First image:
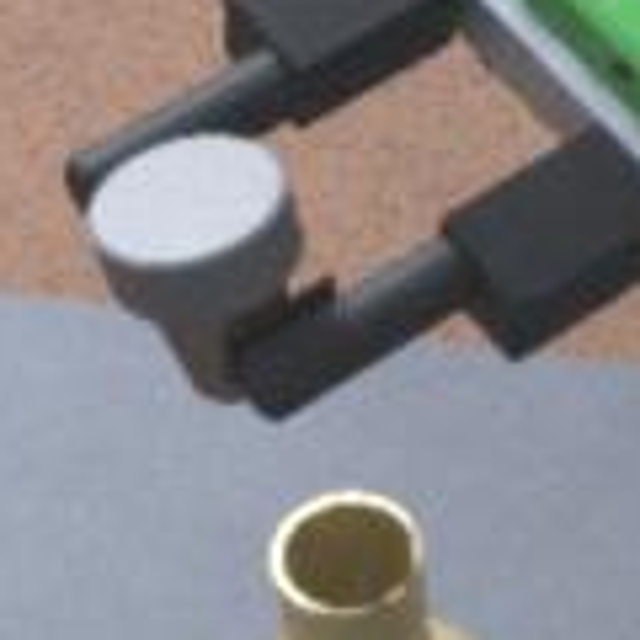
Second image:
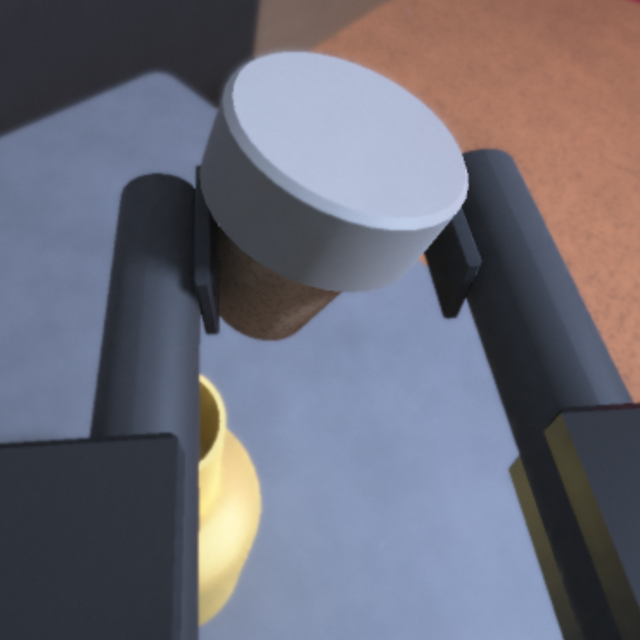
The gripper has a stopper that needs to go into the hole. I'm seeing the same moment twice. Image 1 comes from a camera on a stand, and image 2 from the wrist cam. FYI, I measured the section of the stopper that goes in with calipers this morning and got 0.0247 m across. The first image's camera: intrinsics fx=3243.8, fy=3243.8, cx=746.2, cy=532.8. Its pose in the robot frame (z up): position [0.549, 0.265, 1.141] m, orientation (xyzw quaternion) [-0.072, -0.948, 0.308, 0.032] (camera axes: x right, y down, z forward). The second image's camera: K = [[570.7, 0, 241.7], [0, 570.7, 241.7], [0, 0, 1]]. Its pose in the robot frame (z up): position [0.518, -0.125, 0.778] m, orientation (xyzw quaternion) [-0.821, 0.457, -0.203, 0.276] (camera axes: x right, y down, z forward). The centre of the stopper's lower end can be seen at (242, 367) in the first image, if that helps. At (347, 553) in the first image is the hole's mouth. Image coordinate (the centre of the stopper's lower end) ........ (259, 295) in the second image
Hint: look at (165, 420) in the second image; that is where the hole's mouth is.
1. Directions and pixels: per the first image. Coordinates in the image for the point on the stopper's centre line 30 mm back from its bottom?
(199, 238)
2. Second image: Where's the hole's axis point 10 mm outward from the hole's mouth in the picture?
(164, 401)
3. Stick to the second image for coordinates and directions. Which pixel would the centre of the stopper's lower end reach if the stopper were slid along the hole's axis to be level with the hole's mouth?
(240, 397)
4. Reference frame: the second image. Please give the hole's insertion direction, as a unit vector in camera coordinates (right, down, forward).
[-0.08, 0.64, 0.77]
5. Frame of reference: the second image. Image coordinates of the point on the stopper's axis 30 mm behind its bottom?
(324, 175)
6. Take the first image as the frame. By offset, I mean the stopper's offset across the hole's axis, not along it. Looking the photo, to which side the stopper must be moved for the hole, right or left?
Right
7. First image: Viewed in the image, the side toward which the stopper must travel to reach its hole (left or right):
Right
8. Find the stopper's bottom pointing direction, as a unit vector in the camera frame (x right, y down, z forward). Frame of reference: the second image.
[-0.29, 0.63, 0.72]
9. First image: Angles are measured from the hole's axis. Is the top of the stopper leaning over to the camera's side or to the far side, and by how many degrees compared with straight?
To the far side, 10 degrees.
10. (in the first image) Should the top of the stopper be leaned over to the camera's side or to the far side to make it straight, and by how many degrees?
To the camera's side, 10 degrees.
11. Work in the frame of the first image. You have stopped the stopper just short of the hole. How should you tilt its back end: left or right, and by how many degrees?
Right, 7°
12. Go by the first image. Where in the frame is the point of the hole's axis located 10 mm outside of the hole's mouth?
(342, 522)
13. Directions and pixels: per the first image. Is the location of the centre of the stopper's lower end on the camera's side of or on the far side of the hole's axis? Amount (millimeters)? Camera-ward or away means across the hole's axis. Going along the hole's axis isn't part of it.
Far side, 12.5 mm
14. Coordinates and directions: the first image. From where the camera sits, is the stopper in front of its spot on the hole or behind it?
behind
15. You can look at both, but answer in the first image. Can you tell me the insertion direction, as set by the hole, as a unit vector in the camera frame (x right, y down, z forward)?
[-0.02, 0.59, 0.81]
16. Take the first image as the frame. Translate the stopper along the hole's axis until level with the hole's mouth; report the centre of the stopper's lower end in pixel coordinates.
(268, 511)
